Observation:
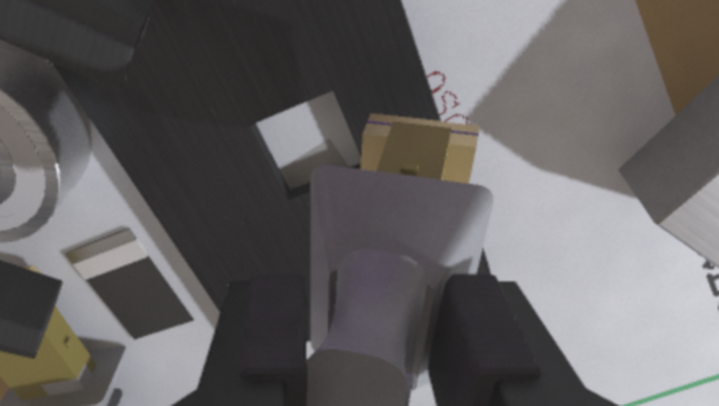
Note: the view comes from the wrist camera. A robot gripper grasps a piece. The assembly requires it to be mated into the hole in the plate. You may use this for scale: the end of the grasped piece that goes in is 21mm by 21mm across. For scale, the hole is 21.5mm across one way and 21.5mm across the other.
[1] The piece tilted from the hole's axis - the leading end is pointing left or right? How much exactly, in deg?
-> Right, 11°
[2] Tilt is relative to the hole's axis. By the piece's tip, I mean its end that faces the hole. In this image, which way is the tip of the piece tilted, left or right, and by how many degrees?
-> Right, 11 degrees
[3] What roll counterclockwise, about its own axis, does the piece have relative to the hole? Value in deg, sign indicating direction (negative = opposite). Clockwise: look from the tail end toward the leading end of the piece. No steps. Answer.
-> -25
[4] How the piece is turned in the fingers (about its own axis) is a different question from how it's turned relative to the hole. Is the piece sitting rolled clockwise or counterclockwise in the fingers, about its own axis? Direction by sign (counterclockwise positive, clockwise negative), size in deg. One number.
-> +1
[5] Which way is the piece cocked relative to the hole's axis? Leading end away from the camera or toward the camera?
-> Toward
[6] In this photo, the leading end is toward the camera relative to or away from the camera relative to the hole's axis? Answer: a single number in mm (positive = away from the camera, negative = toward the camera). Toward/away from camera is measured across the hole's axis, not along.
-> -6
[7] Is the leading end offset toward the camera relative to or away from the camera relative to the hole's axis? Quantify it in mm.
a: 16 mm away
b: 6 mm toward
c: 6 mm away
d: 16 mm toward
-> b
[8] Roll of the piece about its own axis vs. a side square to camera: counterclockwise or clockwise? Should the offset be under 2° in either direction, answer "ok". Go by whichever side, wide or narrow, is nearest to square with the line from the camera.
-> Counterclockwise
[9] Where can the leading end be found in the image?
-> (418, 164)
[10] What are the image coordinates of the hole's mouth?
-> (309, 148)
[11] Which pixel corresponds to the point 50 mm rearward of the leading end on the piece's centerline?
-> (375, 334)
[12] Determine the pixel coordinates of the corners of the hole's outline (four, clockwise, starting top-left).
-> (249, 126), (332, 90), (366, 170), (288, 200)
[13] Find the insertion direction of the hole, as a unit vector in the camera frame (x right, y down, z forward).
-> [0.09, -0.63, 0.77]
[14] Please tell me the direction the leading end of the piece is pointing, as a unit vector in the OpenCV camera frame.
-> [0.27, -0.68, 0.69]
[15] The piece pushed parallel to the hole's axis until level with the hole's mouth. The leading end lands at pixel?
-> (412, 124)
